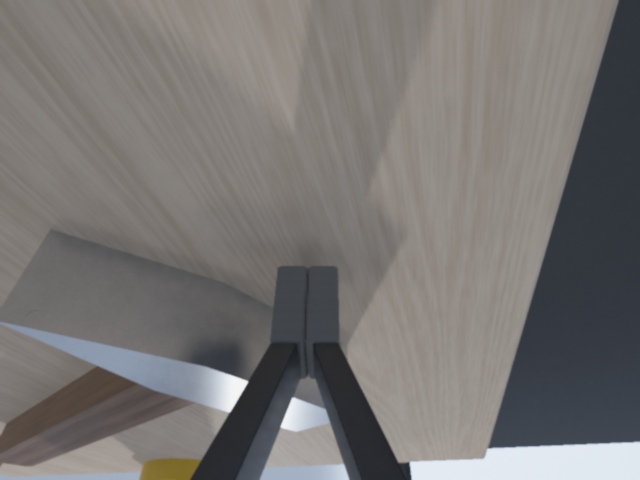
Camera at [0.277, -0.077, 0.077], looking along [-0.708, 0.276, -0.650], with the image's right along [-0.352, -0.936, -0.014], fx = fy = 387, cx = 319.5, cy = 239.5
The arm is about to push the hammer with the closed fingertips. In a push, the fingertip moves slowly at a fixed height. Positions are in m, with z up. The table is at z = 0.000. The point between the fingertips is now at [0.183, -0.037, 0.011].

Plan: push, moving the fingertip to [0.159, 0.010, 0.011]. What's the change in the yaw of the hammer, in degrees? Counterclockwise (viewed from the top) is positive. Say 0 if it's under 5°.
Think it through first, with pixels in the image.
The push goes from [309, 289] to [217, 344].
In the image, it goes mostly left.
The center of mass is at [210, 363]. Projected to the push's height, it's at [212, 352].
The push's line passes through the center of mass.
Pushing left, through the center of mass, slides it with almost no turn.
Answer: 0

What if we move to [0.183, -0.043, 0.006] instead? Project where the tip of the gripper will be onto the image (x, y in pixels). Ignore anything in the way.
[327, 272]
